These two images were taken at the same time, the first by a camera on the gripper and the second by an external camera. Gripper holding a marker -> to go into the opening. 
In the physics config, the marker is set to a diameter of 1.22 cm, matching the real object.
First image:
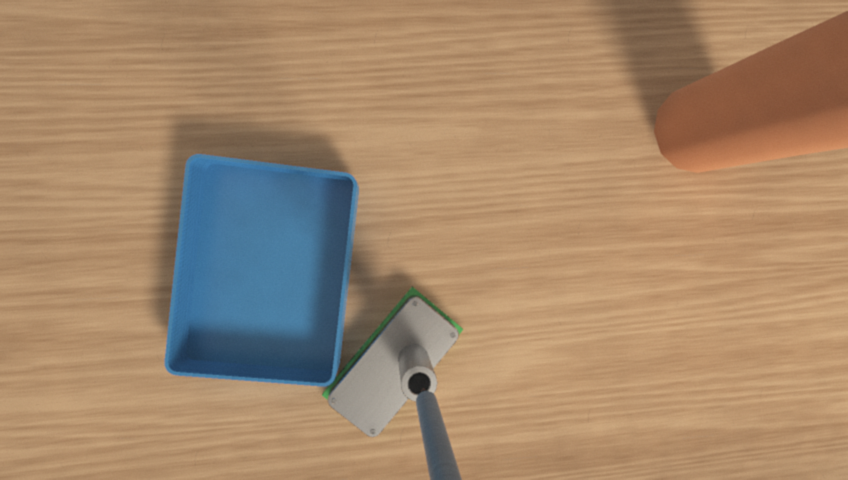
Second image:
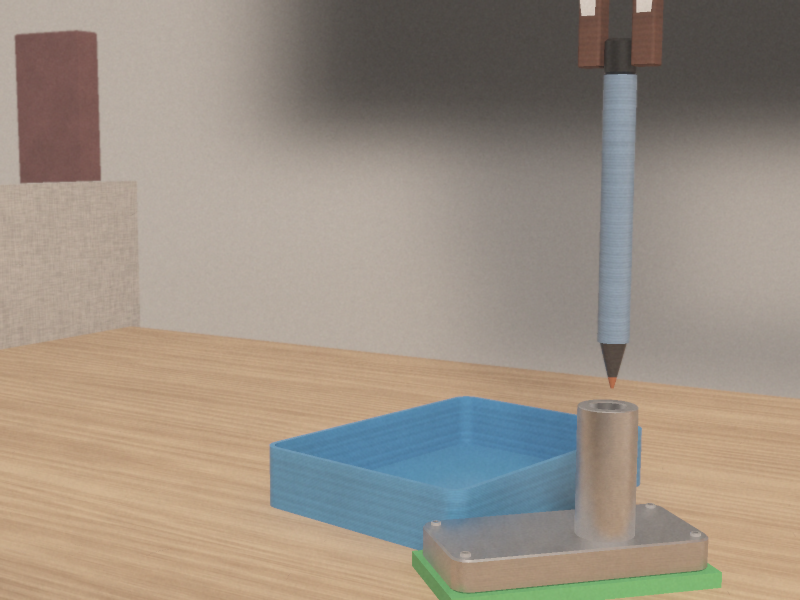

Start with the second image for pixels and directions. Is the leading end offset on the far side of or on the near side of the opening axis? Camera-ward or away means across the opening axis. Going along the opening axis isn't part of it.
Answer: near side

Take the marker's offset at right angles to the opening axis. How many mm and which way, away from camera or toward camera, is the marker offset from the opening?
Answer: 1.5 mm toward the camera.

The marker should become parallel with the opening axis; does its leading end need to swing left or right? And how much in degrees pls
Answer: 0.0°
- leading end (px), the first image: (423, 389)
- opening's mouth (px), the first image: (419, 383)
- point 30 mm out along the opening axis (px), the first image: (423, 403)
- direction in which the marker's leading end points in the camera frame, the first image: [-0.10, -0.02, 1.00]
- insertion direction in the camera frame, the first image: [-0.10, -0.02, 0.99]
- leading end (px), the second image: (612, 388)
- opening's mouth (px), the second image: (607, 405)
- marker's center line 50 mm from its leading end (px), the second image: (615, 257)
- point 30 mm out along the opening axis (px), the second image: (609, 328)
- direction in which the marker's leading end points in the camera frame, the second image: [0.00, 0.99, 0.13]
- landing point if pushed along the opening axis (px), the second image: (611, 406)
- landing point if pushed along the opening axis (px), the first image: (422, 385)
